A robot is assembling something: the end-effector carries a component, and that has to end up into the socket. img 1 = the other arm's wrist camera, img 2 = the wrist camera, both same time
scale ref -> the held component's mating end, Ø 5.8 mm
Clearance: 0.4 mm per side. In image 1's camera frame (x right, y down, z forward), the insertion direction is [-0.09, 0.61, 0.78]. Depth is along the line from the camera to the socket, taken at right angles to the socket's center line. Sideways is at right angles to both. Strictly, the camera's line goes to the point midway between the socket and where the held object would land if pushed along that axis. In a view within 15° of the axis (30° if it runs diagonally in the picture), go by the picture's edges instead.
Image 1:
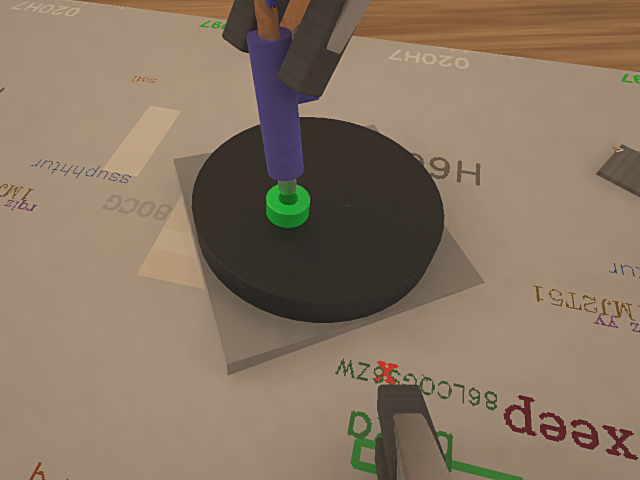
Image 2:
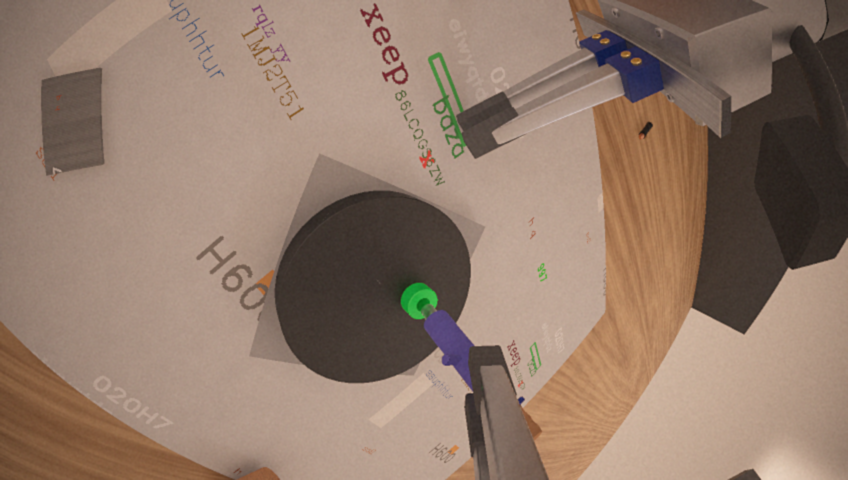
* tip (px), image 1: [288, 189]
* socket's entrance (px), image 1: [288, 197]
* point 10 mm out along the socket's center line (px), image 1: [289, 175]
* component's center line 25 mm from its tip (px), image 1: [279, 120]
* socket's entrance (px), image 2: [423, 304]
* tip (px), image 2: [426, 309]
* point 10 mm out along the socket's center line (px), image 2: [435, 316]
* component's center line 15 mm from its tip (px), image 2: [445, 332]
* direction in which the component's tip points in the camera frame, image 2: [-0.48, -0.48, 0.73]
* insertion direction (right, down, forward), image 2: [-0.49, -0.31, 0.81]
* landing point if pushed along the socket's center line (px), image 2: [422, 305]
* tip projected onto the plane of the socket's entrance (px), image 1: [287, 197]
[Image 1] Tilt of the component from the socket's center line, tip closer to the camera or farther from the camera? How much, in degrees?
7° closer
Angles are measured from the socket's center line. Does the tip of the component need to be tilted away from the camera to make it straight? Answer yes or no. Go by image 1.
yes
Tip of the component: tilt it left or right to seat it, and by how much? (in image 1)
Left by 8°
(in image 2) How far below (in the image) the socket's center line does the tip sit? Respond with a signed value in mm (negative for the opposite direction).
0.3
